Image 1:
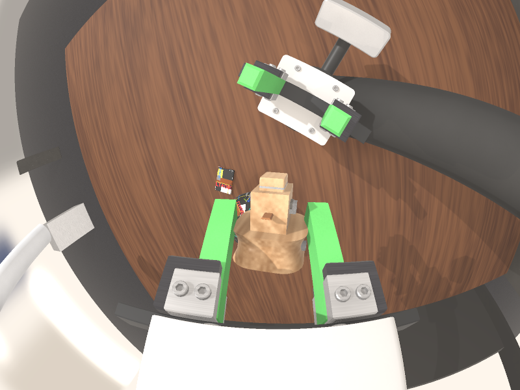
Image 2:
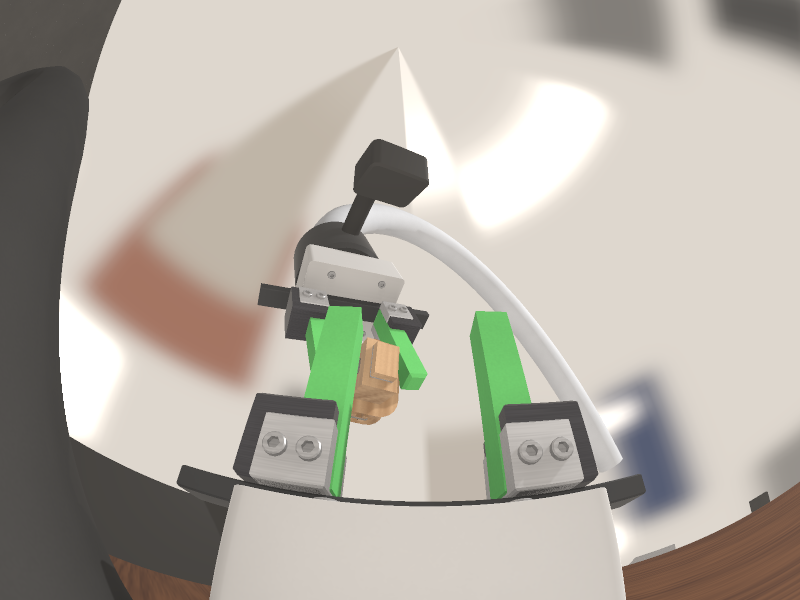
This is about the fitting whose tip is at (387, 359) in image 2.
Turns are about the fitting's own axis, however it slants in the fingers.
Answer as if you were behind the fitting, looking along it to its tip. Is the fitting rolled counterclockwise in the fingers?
yes
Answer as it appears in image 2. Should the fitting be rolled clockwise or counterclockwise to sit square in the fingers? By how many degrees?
11.7 degrees counterclockwise
